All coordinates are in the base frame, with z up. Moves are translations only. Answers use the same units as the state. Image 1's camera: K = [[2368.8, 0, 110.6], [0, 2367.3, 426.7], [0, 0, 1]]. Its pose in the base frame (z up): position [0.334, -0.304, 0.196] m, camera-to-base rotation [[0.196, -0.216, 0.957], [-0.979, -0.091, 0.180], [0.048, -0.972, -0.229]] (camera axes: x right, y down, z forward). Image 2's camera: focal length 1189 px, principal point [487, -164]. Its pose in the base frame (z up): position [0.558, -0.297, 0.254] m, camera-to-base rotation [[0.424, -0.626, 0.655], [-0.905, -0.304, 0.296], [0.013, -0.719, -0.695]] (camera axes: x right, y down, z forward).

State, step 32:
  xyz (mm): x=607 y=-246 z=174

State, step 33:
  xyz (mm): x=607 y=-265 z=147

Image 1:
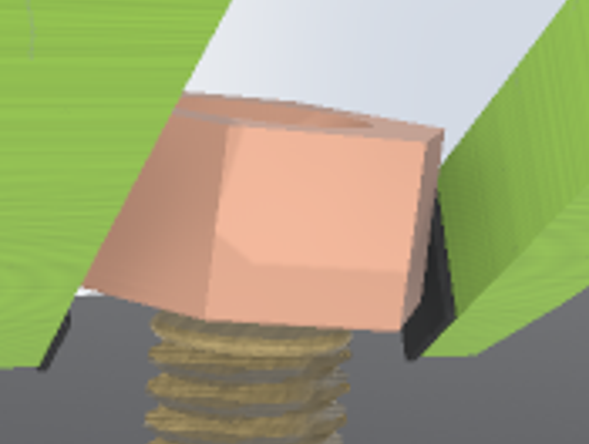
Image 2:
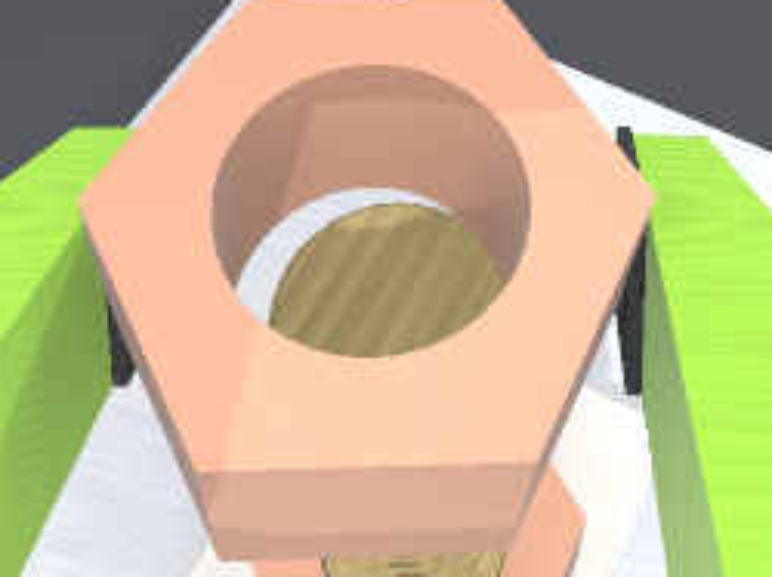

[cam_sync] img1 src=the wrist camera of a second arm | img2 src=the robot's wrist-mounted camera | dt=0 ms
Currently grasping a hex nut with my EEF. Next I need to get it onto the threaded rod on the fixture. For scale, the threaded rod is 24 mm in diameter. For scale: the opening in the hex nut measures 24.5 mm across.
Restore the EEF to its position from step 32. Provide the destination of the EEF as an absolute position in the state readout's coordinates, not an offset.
x=607 y=-246 z=174
